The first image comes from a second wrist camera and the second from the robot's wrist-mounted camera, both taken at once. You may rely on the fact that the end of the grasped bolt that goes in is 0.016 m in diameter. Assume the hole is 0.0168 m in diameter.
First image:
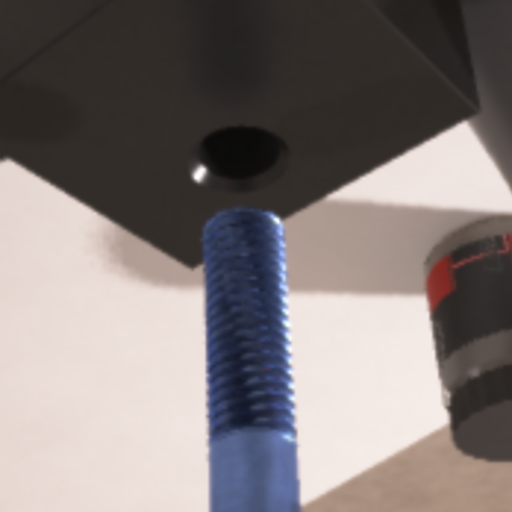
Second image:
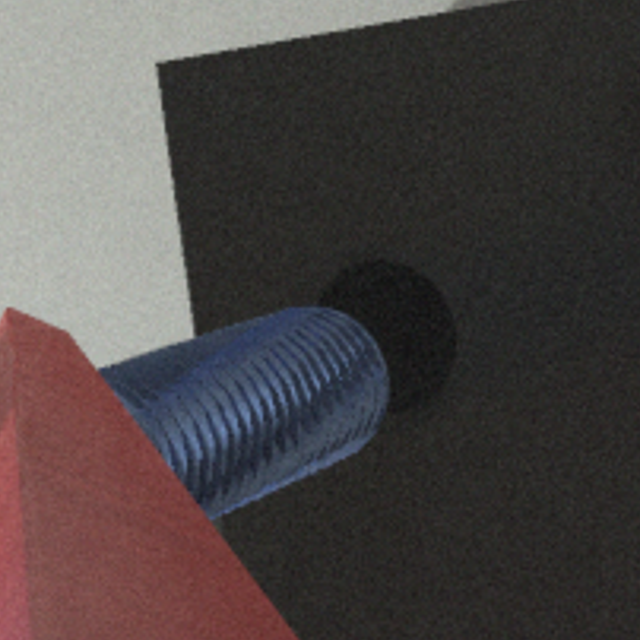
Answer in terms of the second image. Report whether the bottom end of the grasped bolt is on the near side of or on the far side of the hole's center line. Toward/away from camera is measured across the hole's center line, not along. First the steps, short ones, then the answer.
The second image: tip at [318, 381], hole at [375, 339]
The first image: tip at [243, 230], hole at [239, 160]
Let g be the gap along the axis, d the offset away from the second image's camera, and s the offset downward in the second image
s ≈ 2.0 mm
In the second image it looks 6.6 mm out along the axis: 0.43 g + 0.9 d - 0.01 s = 6.6
In the first image it looks 13.2 mm out along the axis: 0.77 g + 0.38 d - 0.51 s = 13.2
Solving: g = 19.4 mm, d = -1.9 mm
So: Near side
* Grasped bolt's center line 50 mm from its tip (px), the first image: [253, 463]
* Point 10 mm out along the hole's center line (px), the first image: [242, 200]
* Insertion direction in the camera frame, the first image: [-0.06, -0.88, 0.47]
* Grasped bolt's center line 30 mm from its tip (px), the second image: [179, 435]
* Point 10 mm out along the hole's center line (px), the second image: [336, 354]
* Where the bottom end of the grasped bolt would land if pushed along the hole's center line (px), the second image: [395, 351]
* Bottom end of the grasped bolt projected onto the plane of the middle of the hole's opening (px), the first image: [237, 152]
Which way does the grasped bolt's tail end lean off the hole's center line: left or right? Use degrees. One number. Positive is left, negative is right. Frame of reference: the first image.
1
